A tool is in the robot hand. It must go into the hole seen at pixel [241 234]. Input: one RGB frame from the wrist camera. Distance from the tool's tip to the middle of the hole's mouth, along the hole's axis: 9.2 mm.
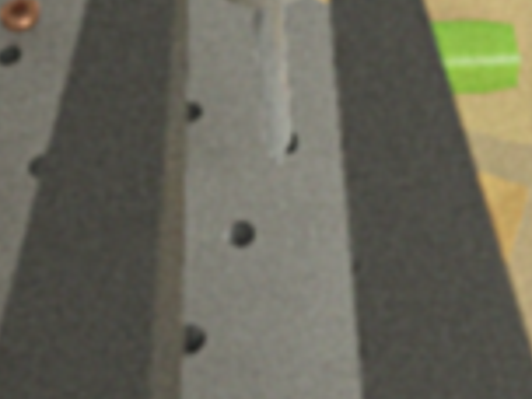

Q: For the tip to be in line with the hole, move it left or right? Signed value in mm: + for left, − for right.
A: 6
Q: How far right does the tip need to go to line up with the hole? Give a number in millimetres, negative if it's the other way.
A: -6
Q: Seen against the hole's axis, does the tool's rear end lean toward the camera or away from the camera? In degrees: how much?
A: 0°
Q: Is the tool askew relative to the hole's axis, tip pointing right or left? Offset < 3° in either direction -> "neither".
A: neither
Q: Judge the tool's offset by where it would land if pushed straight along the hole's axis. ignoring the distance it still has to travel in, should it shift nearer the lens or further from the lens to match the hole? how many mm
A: nearer the lens, 4 mm
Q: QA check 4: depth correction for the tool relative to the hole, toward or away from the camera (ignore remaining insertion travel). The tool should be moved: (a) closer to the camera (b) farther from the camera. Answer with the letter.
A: a
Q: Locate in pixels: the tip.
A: (278,162)
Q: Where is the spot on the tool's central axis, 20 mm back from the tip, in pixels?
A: (271,66)
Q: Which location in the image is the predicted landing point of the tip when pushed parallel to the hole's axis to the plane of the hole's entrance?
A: (281,201)
